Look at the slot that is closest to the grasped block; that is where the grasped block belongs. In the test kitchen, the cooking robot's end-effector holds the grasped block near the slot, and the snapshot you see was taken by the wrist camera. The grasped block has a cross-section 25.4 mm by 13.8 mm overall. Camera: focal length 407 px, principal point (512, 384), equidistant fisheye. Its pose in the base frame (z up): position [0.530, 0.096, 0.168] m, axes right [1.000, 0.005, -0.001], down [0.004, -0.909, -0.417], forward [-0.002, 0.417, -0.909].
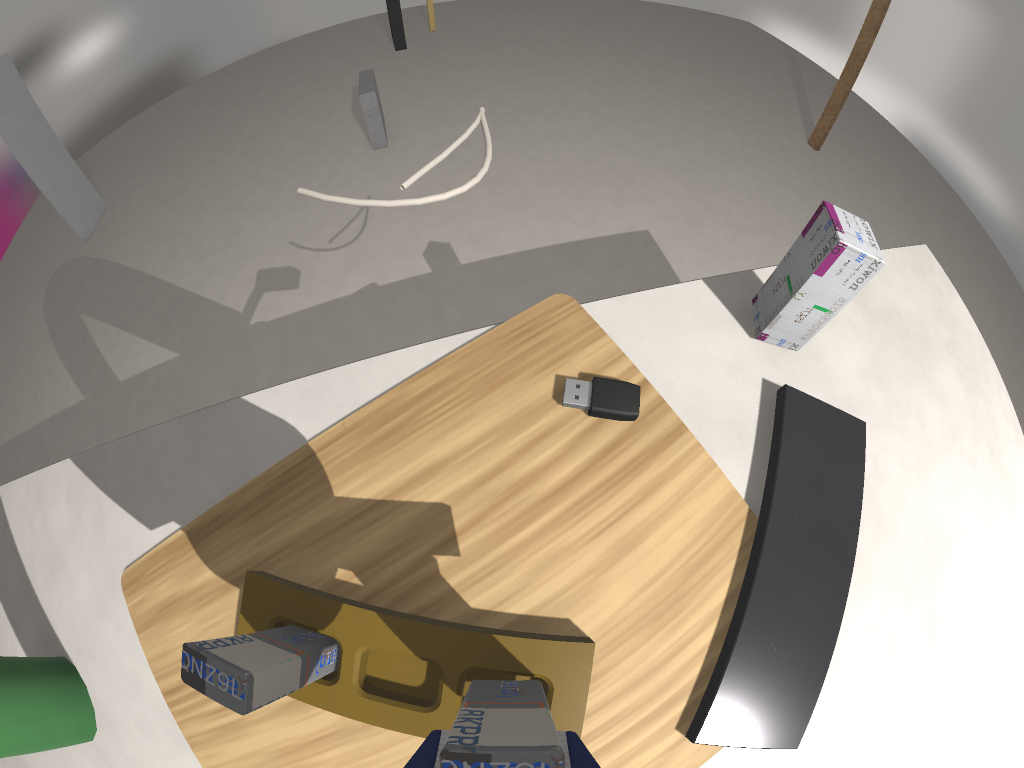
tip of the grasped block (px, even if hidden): (506, 696)
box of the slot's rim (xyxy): [458, 669, 550, 725]
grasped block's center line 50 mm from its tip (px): (503, 746)
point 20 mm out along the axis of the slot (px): (502, 717)
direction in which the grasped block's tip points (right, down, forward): [0.00, 0.47, 0.88]
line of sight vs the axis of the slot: 20°
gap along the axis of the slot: 2.4 mm
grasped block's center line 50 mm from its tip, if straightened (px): (503, 755)
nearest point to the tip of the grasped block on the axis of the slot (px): (503, 701)
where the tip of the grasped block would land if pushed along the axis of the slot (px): (506, 695)
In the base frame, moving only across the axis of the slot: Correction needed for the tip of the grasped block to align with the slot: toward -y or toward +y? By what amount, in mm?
-y, 1.7 mm
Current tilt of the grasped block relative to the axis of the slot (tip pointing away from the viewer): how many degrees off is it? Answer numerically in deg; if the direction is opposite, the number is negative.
3
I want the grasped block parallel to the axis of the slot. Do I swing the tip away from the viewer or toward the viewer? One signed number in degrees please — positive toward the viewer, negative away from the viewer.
3
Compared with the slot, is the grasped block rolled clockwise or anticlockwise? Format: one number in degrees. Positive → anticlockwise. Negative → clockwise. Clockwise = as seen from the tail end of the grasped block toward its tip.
7
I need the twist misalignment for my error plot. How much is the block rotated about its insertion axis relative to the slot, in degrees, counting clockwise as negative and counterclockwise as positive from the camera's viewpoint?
7°
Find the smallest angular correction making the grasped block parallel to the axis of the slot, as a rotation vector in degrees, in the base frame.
[3, 0, 0]
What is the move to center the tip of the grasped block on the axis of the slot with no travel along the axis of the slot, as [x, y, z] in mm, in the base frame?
[-0.8, -1.7, 0.0]
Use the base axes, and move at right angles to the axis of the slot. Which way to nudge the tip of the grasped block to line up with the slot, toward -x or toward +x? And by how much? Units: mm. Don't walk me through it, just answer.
-x, 0.8 mm
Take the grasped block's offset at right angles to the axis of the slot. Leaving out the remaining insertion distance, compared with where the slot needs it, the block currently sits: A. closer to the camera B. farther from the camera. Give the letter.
A
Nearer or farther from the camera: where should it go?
farther
